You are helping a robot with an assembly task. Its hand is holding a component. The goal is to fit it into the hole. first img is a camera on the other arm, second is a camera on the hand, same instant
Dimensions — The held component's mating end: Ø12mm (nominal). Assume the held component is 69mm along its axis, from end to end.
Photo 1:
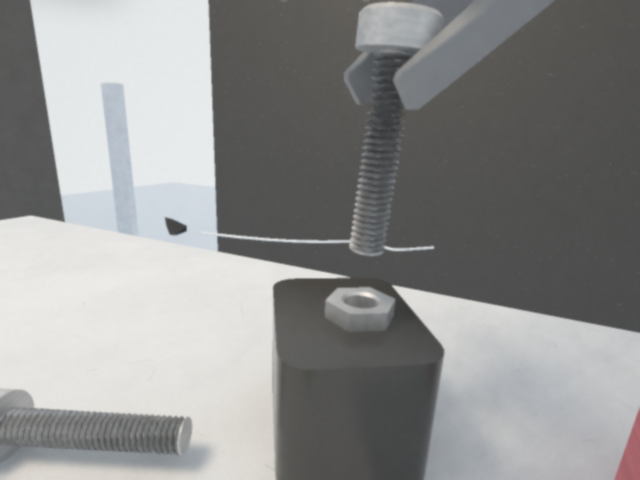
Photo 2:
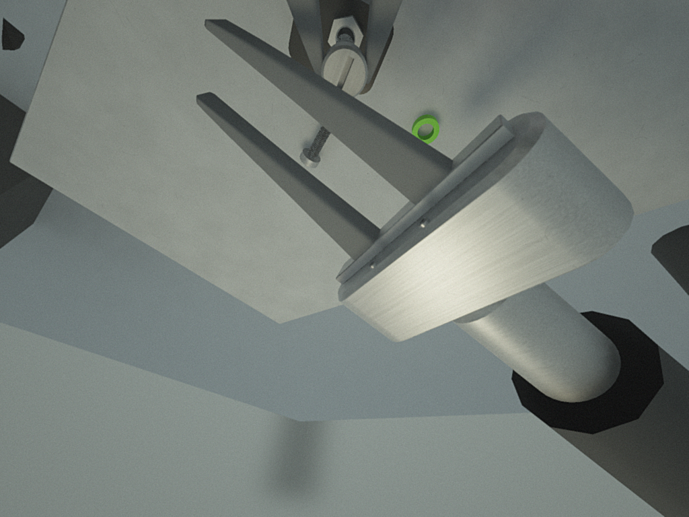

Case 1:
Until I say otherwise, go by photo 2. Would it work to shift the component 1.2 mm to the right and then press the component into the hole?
No. That move goes the wrong way. Swing the component's tail end 5° to the left, pivoting on its leading end. Shift the component 1.2 mm to the left. Then slide it straight in.
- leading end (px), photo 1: (366, 249)
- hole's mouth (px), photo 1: (360, 299)
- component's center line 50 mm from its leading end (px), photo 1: (390, 88)
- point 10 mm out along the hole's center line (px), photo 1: (363, 273)
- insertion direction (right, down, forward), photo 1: [-0.05, 0.95, 0.29]
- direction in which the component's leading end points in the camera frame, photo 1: [-0.10, 0.92, 0.37]
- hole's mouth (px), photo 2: (345, 38)
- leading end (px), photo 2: (344, 45)
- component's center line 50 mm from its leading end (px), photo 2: (344, 64)
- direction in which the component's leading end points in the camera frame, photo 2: [0.00, -0.75, 0.66]
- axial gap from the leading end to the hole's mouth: 18.9 mm
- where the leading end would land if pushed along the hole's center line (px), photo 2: (347, 39)
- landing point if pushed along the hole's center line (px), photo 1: (362, 301)
